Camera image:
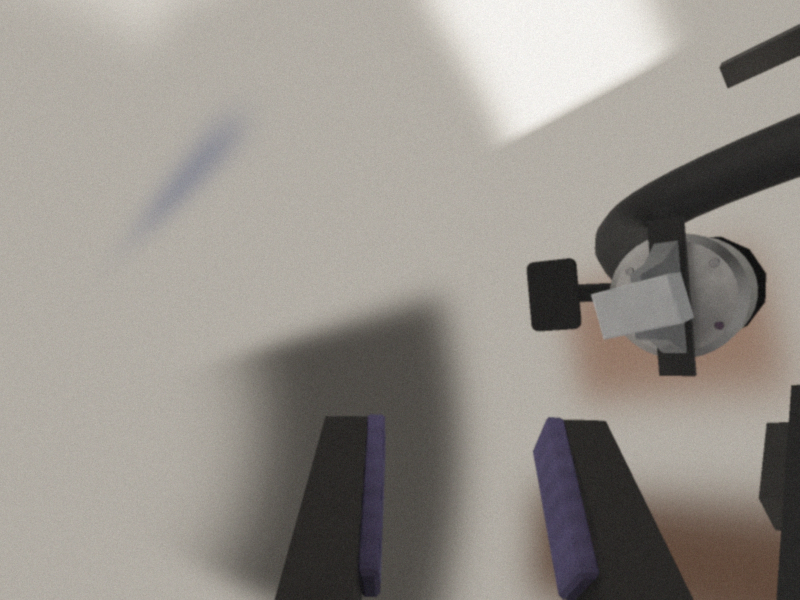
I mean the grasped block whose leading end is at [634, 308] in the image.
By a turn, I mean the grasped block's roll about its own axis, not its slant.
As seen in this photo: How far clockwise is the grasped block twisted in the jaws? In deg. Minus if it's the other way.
-10.8
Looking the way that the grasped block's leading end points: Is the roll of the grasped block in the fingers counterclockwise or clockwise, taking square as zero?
Clockwise
